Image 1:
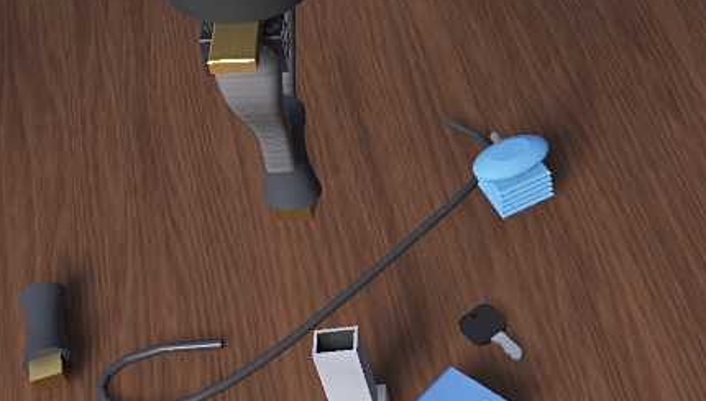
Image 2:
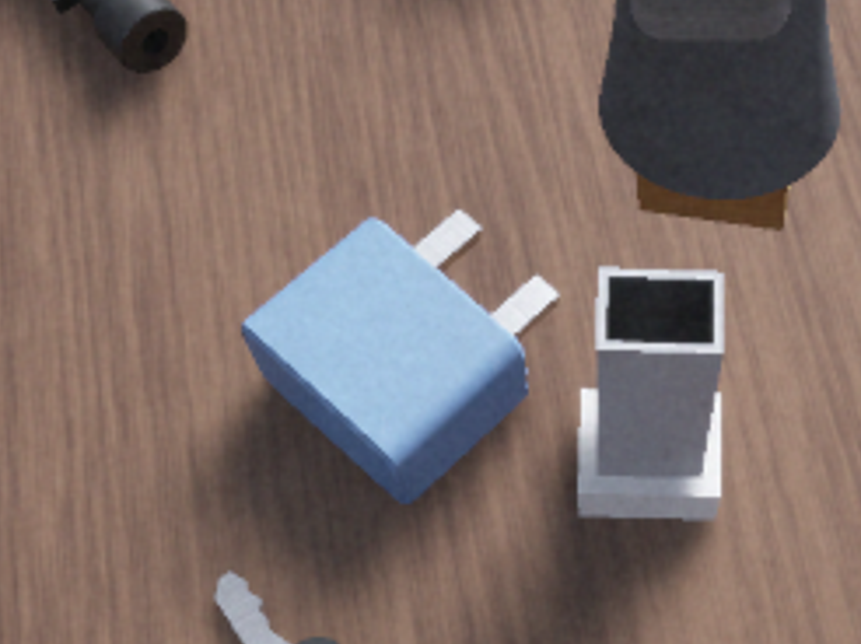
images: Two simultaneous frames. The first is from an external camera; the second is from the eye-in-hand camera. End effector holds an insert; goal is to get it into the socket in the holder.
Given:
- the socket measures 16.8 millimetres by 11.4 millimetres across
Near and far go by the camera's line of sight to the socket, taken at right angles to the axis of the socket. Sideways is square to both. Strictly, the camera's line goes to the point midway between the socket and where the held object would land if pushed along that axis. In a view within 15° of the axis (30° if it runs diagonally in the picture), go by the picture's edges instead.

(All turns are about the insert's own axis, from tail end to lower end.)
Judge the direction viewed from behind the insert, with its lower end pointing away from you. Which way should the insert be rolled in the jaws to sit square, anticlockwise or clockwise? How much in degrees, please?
Anticlockwise, 9°
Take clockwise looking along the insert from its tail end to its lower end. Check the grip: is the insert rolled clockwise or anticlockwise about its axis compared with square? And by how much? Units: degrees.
Clockwise, 9°
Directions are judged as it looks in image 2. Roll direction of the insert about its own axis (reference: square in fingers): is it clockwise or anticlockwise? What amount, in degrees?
Clockwise, 9°
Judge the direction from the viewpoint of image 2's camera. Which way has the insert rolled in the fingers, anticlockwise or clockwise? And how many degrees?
Clockwise, 9°
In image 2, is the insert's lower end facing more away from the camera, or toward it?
Away
